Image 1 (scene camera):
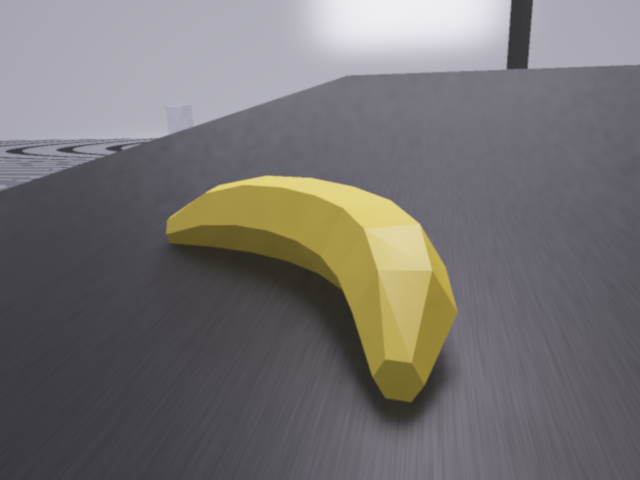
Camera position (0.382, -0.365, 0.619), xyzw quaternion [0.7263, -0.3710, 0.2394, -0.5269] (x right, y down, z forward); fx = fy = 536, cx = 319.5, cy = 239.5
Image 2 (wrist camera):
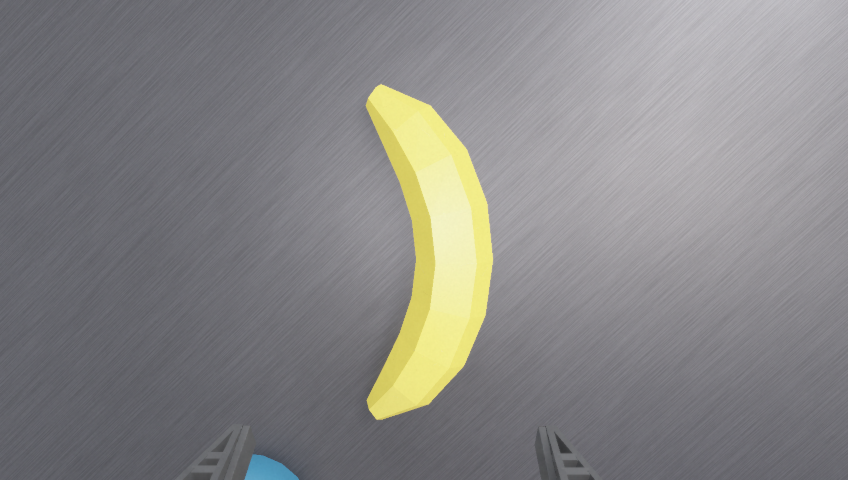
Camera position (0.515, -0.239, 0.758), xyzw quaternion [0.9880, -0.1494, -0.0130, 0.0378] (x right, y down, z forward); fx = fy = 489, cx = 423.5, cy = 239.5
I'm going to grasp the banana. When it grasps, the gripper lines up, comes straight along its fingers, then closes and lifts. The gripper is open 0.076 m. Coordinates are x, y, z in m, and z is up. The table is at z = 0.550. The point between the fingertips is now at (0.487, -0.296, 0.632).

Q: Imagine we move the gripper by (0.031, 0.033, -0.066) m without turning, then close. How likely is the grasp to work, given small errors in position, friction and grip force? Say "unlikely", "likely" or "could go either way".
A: could go either way

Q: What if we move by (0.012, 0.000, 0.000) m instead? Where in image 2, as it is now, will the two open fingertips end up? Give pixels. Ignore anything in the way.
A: (296, 420) and (579, 422)

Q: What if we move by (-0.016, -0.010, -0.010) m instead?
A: (224, 464) and (483, 466)

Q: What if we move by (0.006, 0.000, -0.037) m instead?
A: (307, 378) and (528, 379)

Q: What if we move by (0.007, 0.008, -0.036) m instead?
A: (305, 356) and (527, 357)

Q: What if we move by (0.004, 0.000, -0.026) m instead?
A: (293, 392) and (529, 393)

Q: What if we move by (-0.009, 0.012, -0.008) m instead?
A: (220, 389) and (486, 390)

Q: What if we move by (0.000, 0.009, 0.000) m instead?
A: (242, 401) and (526, 402)
